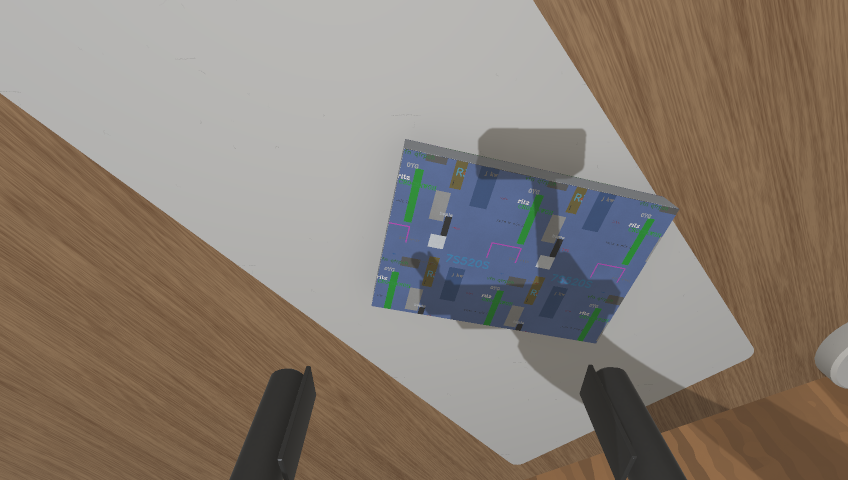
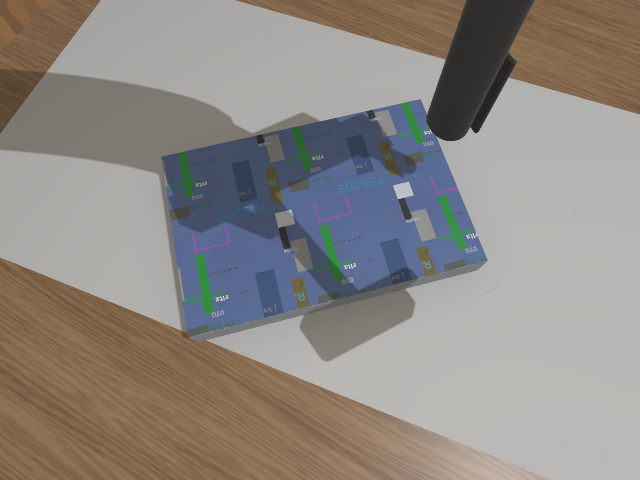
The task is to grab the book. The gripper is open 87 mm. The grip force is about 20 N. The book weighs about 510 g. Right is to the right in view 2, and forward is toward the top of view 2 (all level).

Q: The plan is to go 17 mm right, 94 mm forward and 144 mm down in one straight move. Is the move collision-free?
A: Yes.
